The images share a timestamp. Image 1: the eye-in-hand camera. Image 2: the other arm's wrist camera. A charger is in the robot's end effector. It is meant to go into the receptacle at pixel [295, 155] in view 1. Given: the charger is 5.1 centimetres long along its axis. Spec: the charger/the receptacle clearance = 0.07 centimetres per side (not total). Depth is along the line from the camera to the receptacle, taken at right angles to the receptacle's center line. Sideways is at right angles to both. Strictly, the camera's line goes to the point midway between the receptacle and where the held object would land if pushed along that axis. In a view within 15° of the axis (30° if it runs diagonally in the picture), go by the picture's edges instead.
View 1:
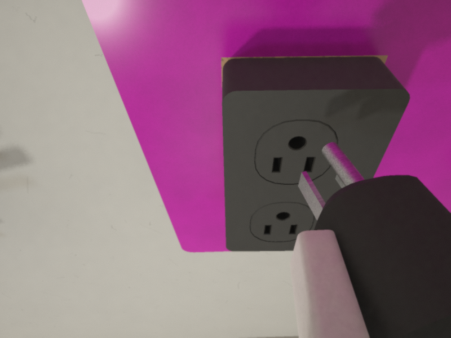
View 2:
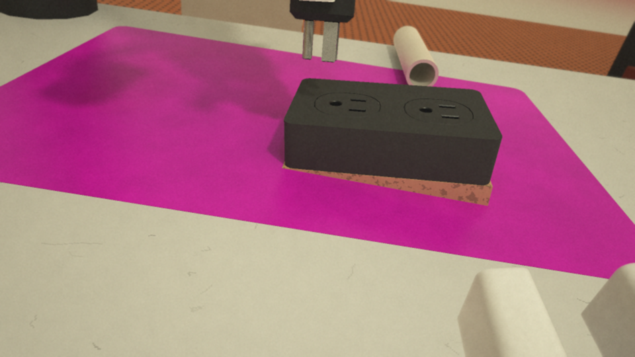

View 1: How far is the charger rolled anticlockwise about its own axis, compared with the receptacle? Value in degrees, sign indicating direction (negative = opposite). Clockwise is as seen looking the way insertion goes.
0
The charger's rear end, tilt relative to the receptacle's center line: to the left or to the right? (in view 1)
right
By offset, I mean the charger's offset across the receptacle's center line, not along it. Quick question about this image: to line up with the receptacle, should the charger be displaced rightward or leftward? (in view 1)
It should be displaced leftward.
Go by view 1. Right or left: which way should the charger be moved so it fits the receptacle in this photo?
left
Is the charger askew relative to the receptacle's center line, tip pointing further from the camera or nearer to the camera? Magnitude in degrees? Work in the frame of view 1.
nearer, 6°
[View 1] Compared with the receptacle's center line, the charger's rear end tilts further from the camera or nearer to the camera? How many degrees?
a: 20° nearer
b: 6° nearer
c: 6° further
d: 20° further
c
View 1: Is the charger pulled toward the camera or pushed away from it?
pulled
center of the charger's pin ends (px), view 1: (324, 162)
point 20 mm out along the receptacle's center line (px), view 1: (305, 195)
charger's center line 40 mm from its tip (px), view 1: (413, 293)
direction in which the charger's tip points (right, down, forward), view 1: [-0.24, -0.69, 0.68]
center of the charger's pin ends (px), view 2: (318, 60)
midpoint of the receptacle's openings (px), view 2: (347, 104)
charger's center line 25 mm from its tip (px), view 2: (322, 5)
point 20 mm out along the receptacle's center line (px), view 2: (350, 64)
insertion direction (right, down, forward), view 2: [-0.03, 0.84, 0.53]
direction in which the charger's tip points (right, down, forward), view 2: [-0.07, 0.94, 0.32]
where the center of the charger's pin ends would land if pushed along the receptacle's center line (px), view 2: (317, 99)
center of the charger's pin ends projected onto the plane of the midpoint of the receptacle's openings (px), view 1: (310, 122)
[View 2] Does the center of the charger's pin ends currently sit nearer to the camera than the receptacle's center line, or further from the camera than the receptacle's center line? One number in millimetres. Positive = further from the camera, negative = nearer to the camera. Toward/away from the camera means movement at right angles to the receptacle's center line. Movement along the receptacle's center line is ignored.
4.3
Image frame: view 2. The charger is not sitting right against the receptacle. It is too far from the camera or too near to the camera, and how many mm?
Too far from the camera, by 4.3 mm.
